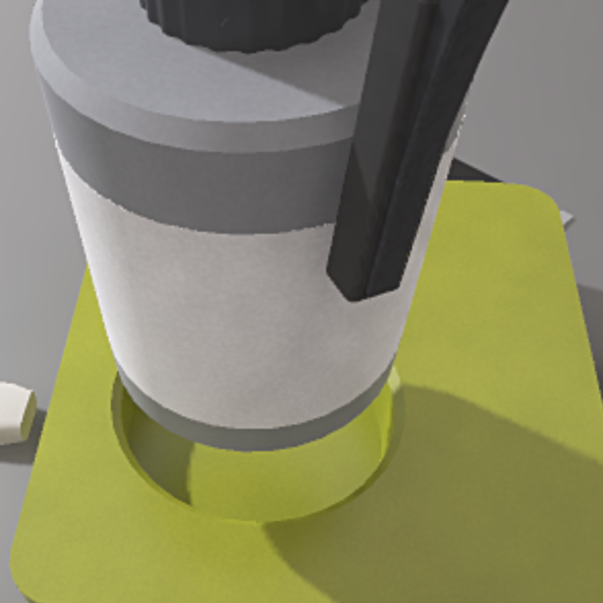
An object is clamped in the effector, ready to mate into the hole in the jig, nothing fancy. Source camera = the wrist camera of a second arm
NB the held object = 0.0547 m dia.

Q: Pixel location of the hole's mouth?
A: (257, 395)
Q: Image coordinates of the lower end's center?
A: (253, 338)
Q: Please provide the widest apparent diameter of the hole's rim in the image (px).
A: 276 px
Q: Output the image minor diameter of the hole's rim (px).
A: 219 px
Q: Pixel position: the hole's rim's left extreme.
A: (121, 387)
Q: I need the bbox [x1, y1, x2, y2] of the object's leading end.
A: [125, 246, 383, 447]
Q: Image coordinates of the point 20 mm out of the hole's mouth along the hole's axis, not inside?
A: (261, 334)
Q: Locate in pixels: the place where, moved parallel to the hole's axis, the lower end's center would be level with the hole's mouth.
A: (248, 408)
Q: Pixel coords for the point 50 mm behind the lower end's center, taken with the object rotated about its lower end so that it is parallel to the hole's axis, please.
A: (270, 82)
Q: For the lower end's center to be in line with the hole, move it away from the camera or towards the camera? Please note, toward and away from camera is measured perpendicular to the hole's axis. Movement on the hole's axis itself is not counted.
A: Away
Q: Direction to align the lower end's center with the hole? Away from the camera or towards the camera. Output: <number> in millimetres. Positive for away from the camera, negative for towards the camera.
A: 3.8
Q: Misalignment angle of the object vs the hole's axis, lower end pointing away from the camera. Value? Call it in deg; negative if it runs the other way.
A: 2
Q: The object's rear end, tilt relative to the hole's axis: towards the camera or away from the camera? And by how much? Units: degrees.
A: Towards, 2°
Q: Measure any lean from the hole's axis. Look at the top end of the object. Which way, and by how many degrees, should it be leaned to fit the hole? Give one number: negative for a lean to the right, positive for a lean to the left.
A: -2°
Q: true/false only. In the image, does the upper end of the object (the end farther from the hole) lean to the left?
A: true
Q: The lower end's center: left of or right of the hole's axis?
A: Left
